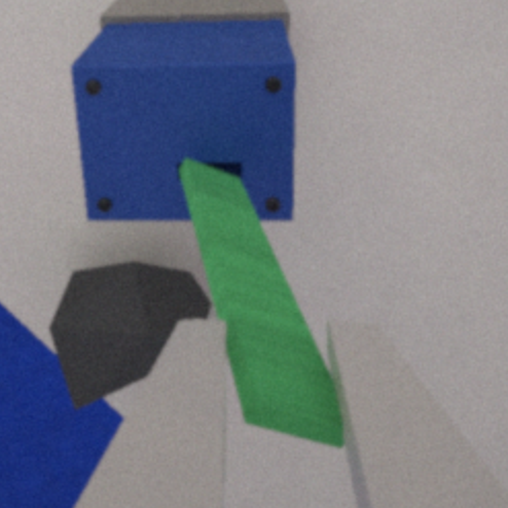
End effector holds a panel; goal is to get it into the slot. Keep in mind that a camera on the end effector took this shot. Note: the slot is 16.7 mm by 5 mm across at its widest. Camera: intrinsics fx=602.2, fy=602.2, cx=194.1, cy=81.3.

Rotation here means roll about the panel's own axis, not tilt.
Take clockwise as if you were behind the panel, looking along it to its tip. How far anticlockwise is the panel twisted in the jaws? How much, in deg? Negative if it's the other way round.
-28

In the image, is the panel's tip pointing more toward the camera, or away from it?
away
